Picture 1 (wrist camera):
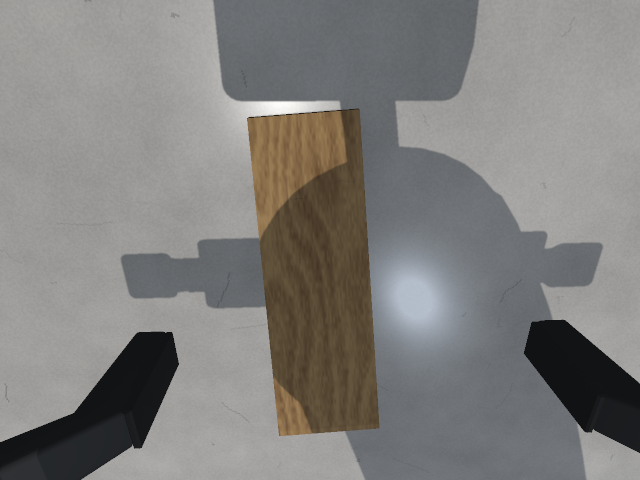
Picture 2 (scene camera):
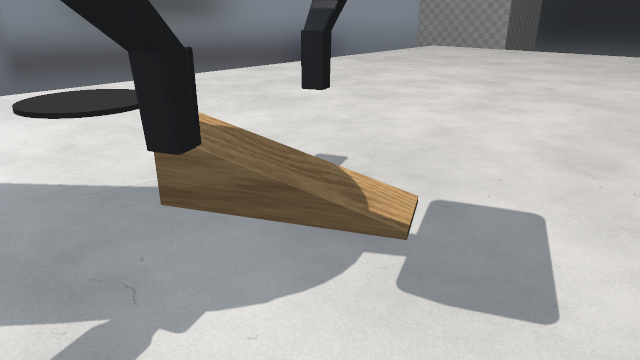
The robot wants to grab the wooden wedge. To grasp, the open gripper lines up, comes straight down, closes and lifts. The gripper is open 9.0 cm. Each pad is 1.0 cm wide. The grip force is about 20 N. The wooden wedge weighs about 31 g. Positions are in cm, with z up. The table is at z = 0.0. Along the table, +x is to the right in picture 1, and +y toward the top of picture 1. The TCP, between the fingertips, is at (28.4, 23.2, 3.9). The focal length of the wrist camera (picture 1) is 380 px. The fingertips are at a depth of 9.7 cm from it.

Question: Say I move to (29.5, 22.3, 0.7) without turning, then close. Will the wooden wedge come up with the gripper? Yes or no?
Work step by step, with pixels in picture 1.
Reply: Open fingertips: (243, 306) and (504, 298)
Their height above the table: 0.7 cm
Way in: clear.
The fingers overlap it by 1.5 cm from their tips.
Width at the pads: 3.2 cm
Once gripped, the pads press on it head-on.
Weight: about 31 g
Center of mass: (319, 307), 0.1 cm horizontally from the middle of where it's gripped
The pads can hold that.
Answer: Yes
